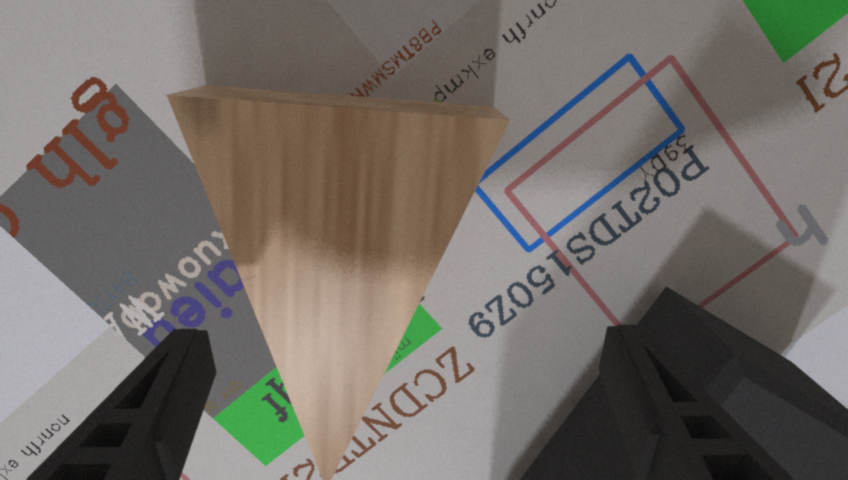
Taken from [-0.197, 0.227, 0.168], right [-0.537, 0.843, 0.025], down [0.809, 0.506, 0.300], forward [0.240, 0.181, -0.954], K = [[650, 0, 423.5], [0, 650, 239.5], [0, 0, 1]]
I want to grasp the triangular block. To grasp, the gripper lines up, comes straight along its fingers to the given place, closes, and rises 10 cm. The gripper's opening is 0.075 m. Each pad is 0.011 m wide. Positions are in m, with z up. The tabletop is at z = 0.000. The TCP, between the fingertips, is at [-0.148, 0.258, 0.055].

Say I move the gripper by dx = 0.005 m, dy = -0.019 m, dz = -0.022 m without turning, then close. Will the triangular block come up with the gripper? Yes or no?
No

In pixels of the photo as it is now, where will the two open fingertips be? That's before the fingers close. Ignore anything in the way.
[151, 278] and [492, 276]

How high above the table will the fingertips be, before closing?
0.033 m
